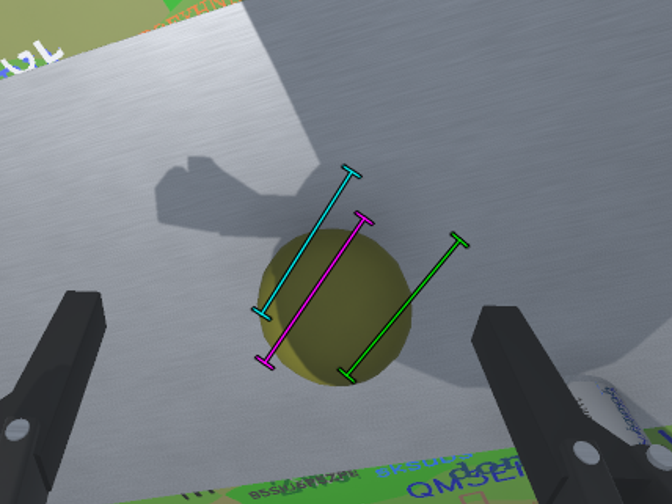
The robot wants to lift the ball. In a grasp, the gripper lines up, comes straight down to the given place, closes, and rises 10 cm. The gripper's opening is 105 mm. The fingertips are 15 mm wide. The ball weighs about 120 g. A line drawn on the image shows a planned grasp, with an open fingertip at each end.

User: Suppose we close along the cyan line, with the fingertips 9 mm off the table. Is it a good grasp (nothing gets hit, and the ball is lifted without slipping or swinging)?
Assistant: Yes.
